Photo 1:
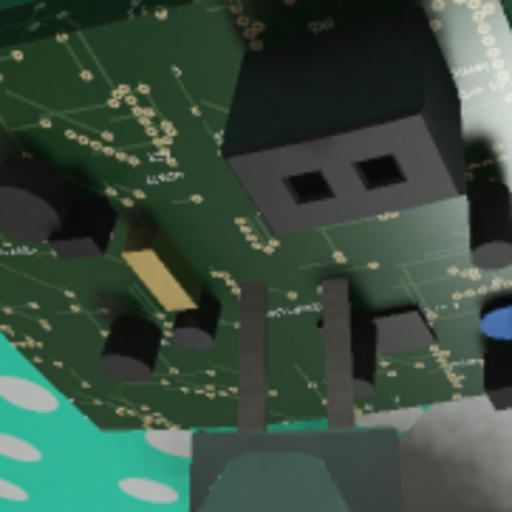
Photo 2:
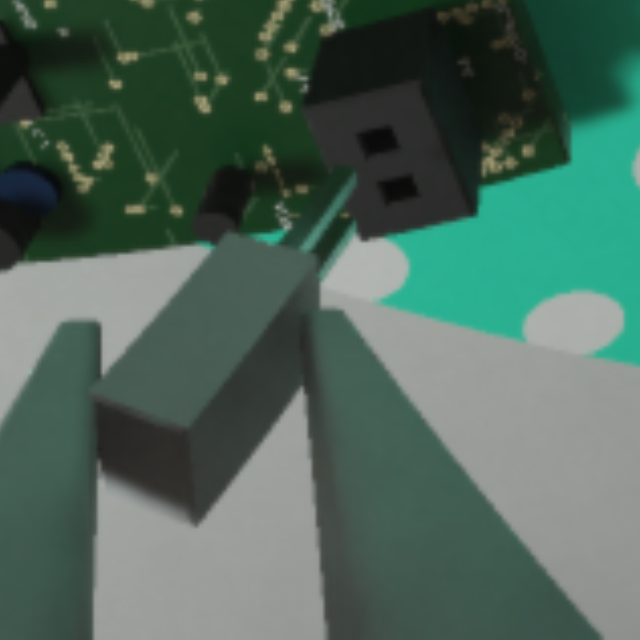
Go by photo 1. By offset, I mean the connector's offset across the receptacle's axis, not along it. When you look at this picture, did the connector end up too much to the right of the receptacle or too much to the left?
left

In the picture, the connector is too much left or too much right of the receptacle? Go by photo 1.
Too much left

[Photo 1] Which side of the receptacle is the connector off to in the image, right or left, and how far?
Left, 2.4 mm

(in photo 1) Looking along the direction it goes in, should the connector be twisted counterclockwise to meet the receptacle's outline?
Yes.

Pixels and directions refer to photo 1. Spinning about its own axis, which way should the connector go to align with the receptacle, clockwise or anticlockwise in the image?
It should go anticlockwise.

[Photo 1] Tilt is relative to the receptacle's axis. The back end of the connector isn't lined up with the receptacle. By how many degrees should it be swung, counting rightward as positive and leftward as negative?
-8°

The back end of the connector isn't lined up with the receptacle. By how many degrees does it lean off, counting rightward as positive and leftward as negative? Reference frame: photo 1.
+8°

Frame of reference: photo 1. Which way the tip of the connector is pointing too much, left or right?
It points too much to the left.

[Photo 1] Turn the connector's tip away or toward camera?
away

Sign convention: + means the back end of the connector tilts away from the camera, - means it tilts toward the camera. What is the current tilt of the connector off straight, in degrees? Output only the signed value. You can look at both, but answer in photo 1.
+16

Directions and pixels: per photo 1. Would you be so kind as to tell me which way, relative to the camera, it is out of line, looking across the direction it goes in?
Away from the camera

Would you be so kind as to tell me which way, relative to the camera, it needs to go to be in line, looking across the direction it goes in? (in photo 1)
Toward the camera

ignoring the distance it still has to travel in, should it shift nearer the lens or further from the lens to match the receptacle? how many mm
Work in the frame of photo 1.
nearer the lens, 2.6 mm
